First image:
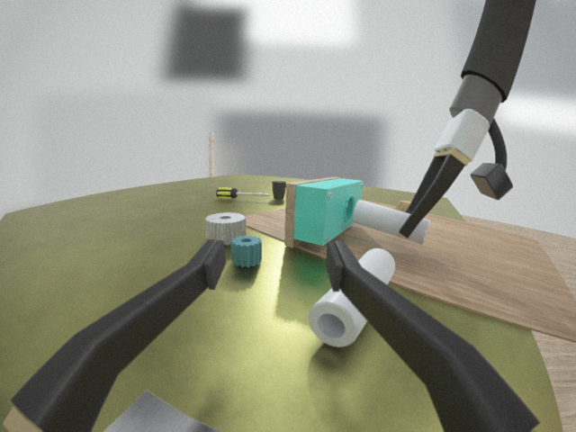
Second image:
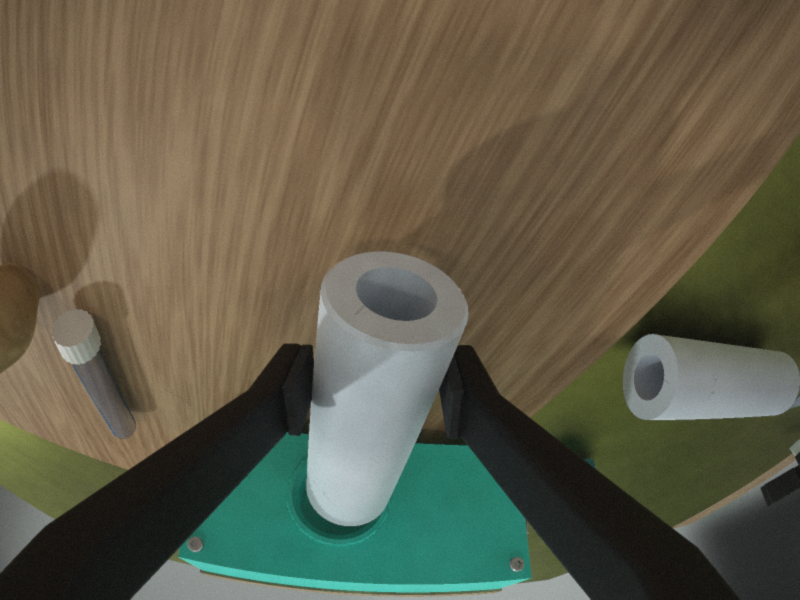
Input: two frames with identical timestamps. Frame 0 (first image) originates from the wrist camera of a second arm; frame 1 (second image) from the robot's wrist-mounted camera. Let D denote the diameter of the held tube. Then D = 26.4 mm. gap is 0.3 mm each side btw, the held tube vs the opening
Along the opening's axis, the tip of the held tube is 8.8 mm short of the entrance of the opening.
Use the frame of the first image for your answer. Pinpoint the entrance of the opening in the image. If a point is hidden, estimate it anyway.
(350, 209)
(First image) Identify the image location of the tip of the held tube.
(357, 211)
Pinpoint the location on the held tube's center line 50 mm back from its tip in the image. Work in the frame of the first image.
(399, 224)
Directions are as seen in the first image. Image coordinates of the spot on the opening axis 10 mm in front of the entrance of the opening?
(358, 211)
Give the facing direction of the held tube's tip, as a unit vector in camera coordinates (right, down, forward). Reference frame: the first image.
[-0.80, -0.27, 0.54]
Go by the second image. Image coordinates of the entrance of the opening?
(338, 495)
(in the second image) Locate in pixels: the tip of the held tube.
(348, 487)
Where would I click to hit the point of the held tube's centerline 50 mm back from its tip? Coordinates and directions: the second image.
(371, 395)
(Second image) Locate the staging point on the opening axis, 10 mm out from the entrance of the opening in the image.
(339, 485)
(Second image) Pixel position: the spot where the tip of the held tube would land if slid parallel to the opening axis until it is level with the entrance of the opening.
(347, 495)
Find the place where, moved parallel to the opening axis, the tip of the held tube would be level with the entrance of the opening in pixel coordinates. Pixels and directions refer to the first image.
(349, 210)
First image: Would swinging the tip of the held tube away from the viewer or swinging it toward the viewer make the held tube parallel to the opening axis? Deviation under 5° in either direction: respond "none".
none
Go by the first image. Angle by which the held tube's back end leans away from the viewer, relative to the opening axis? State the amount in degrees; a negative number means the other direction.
-1
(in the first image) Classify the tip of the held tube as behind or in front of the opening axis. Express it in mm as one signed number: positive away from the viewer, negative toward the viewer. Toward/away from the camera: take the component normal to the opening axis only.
-2.8
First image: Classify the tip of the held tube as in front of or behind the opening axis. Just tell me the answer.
In front
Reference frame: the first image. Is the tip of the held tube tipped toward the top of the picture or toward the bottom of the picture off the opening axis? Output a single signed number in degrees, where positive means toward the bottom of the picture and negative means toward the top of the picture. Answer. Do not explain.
-6
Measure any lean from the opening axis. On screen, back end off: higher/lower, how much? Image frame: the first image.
Lower, 6°
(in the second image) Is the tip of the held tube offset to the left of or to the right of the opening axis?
Right
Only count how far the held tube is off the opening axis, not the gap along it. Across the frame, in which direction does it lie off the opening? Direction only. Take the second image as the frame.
right
